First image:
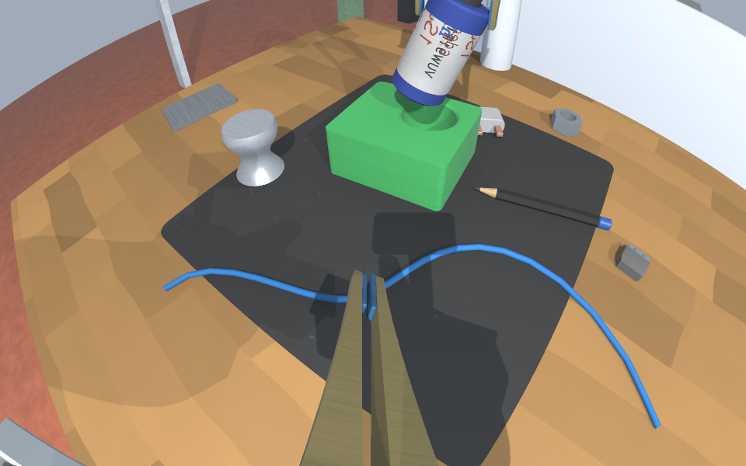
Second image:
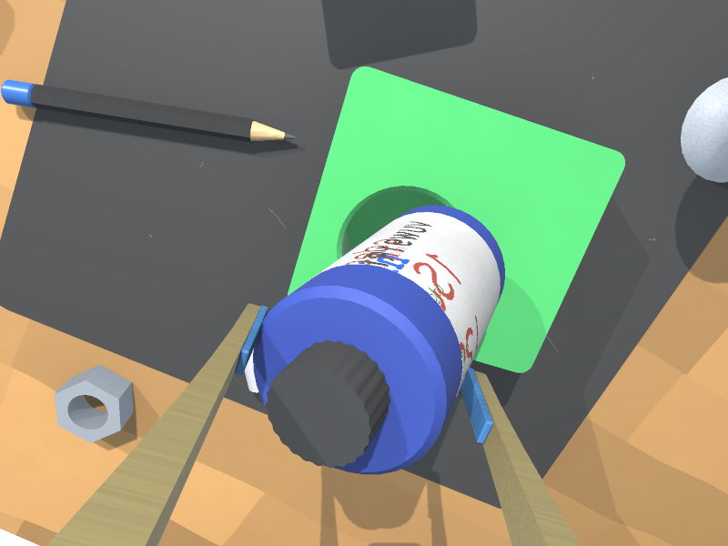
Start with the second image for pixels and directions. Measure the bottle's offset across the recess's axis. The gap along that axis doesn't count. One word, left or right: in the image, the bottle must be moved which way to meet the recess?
left
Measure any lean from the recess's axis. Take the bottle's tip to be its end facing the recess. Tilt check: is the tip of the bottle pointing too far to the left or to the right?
right
